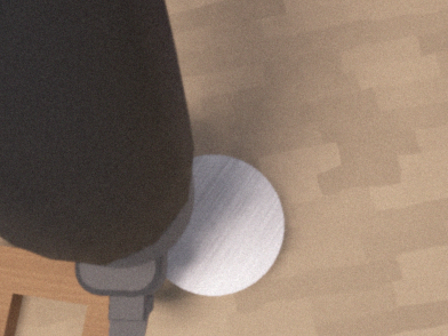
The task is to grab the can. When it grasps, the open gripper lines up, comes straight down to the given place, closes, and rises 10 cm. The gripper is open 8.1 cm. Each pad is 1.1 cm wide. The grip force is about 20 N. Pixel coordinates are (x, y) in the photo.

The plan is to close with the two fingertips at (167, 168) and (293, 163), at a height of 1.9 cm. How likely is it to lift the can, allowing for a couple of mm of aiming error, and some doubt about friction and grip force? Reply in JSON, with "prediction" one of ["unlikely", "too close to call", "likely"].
{"prediction": "unlikely"}
